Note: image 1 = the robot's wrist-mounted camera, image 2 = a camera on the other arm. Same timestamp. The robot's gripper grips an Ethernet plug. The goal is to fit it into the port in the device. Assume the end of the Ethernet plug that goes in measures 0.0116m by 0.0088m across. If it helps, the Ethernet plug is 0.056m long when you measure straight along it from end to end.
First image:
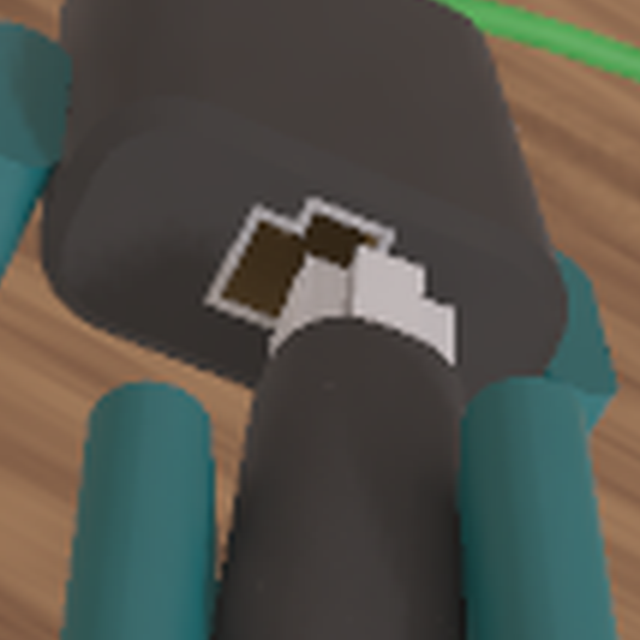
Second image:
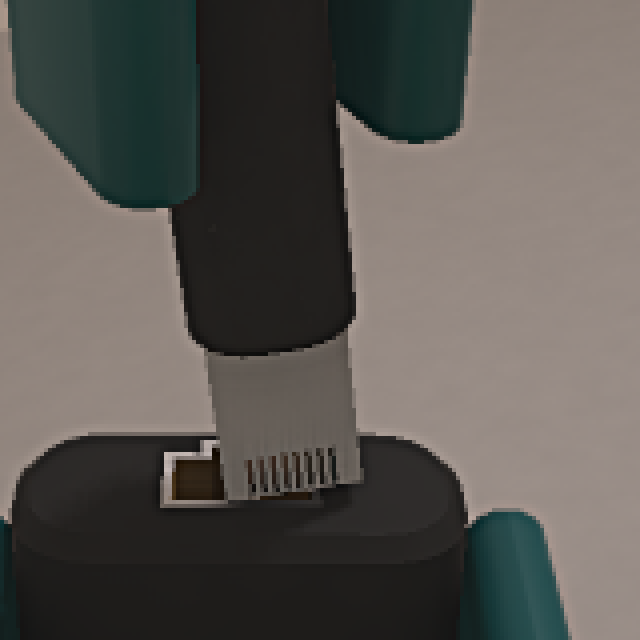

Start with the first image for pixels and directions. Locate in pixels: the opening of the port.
(314, 288)

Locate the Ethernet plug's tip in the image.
(364, 319)

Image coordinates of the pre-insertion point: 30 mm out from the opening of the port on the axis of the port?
(340, 507)

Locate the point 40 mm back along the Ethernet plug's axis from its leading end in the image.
(339, 601)

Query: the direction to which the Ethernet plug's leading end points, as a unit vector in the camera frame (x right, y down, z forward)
[0.03, -0.40, 0.92]

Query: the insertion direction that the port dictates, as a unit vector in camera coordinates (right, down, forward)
[-0.07, -0.45, 0.89]

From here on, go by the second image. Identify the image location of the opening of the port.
(241, 479)

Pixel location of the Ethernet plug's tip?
(290, 473)

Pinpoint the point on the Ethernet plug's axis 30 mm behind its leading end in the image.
(249, 144)

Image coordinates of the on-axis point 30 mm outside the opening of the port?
(242, 150)

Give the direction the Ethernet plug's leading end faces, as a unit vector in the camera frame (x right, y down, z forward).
[0.12, 0.85, 0.50]

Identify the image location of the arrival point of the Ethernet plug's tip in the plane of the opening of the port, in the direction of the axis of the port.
(290, 482)

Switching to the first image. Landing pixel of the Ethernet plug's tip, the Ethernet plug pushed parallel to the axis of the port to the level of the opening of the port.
(363, 314)

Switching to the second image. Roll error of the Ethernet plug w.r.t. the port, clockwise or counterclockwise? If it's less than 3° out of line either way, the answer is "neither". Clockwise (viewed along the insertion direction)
counterclockwise

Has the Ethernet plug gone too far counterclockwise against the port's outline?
Yes

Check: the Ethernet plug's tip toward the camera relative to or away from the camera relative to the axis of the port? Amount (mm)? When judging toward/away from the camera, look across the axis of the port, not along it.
toward, 0.4 mm

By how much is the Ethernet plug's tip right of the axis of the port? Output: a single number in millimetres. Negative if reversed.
4.2

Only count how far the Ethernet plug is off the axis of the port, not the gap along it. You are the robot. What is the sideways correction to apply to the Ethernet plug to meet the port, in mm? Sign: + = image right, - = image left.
-4.2 mm

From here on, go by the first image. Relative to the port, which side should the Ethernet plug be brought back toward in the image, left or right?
Left
